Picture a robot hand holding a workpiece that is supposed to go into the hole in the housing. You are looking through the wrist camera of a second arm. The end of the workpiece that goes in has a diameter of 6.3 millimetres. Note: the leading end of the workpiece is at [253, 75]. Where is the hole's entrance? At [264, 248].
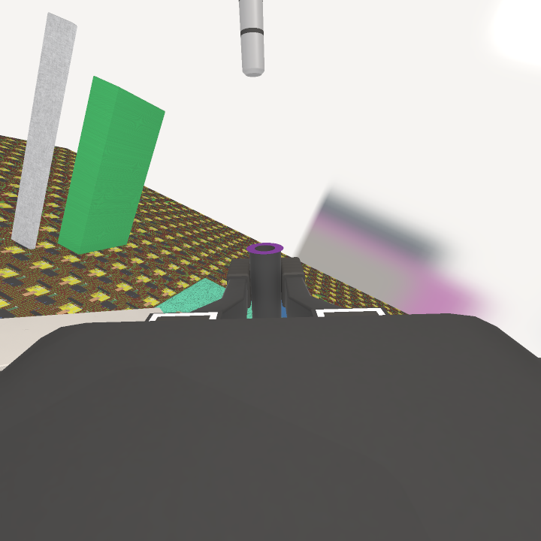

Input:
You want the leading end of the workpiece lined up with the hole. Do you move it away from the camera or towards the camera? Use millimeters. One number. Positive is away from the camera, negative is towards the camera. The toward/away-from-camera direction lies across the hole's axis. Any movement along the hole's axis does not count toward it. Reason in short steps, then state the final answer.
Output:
Tip at [253, 75], hole at [264, 248]
Gap along the axis ≈ 50.1 mm
Pushed straight in, it lands at [259, 243]
Its miss has a component of 4.5 px away from the camera
Scale that way ≈ 0.88 px/mm
Offset = 4.5 / 0.88 = 5.1 mm
Final answer: -5.1
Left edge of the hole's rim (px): [254, 248]
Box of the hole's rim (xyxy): [254, 245, 275, 251]
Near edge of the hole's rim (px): [265, 251]
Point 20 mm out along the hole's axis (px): [263, 185]
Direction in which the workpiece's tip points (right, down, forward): [0.03, 0.93, 0.35]
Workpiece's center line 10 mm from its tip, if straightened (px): [252, 32]
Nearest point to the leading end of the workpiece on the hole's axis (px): [260, 70]
